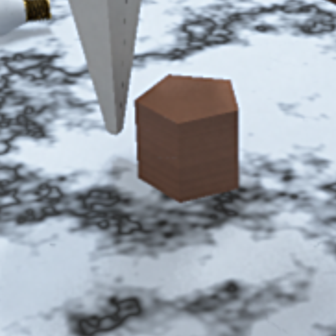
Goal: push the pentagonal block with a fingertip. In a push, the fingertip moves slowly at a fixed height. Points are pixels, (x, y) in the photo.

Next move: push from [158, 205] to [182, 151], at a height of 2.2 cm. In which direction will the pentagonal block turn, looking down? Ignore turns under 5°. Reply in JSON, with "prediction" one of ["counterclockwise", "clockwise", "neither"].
{"prediction": "neither"}
